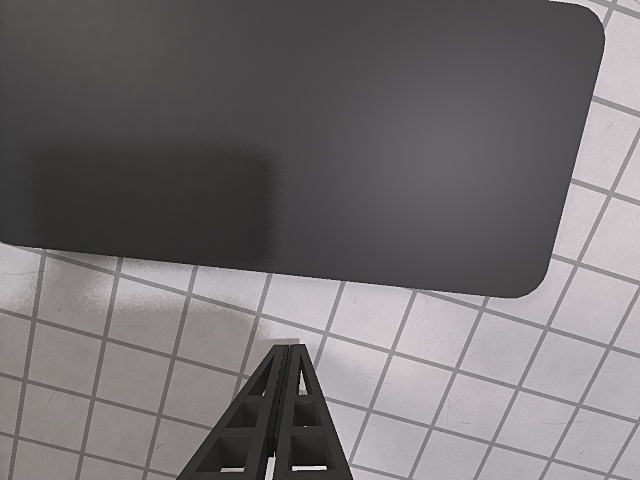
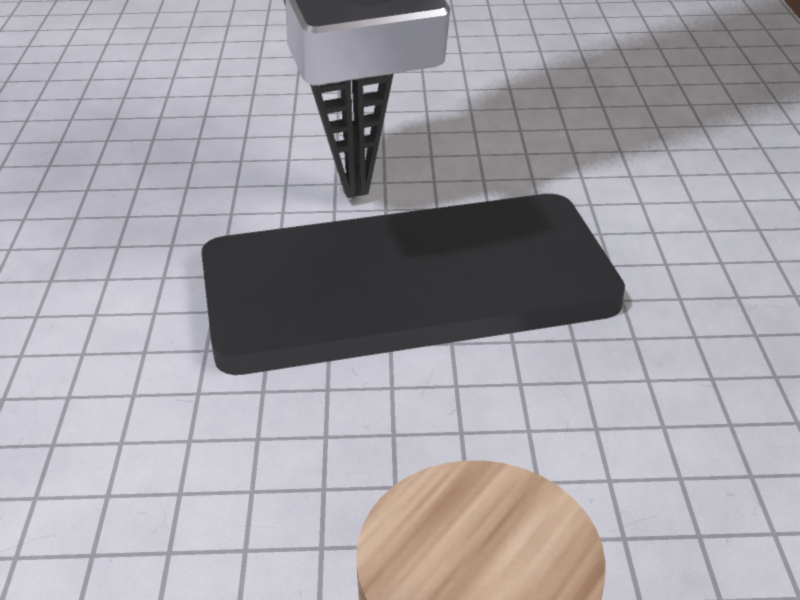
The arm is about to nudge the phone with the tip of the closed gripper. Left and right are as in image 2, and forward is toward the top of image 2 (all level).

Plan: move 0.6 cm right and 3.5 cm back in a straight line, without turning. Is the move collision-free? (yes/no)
no
